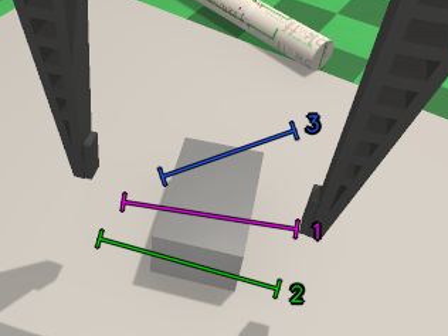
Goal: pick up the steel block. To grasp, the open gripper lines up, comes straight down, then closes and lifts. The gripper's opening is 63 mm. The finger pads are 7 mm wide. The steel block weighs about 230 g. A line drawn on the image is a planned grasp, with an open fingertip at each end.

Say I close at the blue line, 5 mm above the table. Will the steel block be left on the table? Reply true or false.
true
